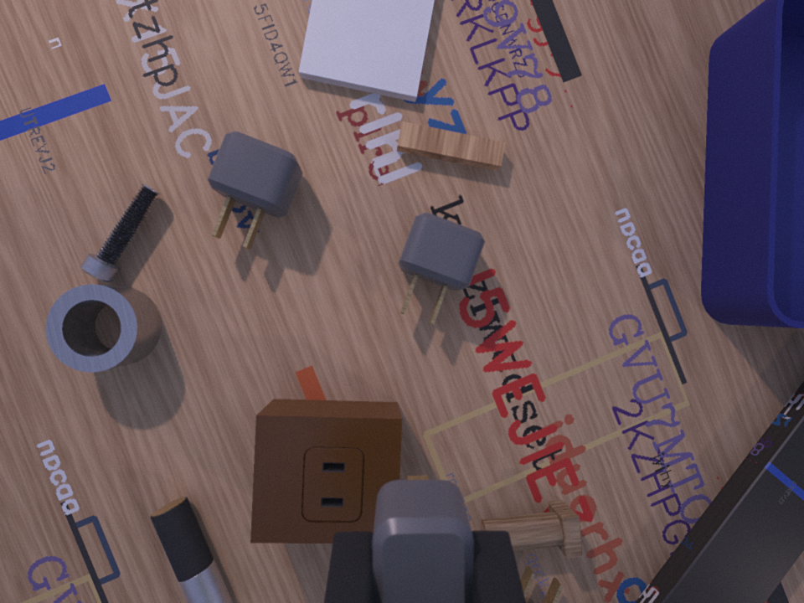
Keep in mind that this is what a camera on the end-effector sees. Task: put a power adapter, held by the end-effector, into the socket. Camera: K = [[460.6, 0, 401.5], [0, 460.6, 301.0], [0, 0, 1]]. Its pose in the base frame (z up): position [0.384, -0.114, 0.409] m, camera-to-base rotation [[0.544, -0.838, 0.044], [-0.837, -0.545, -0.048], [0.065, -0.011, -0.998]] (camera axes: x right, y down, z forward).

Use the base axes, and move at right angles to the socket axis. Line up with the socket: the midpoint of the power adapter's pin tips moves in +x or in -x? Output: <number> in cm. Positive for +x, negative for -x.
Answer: -2.0
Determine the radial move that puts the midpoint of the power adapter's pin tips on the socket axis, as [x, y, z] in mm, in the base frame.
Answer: [-19.7, 21.1, 0.0]
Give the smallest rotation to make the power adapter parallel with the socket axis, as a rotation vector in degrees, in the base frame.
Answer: [0, 6, 0]
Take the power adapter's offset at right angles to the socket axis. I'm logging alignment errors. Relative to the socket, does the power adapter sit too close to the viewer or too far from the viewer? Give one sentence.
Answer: It sits too close to the viewer.
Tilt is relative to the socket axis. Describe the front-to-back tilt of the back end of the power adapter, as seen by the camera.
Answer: Leaning away from the camera
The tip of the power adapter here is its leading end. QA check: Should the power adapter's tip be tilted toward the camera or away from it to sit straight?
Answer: The tip should be tilted 5° away from the camera.
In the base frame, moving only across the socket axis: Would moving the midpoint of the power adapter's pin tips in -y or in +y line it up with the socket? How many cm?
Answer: 2.1 cm +y
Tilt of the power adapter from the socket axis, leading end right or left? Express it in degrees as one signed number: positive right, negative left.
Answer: 4
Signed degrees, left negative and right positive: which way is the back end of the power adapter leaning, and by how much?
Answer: -4°
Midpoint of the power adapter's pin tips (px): (417, 496)
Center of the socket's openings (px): (333, 484)
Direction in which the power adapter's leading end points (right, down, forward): [0.00, -0.08, 1.00]
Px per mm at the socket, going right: 2.8
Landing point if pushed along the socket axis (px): (410, 469)
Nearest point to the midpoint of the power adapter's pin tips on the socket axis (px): (326, 515)
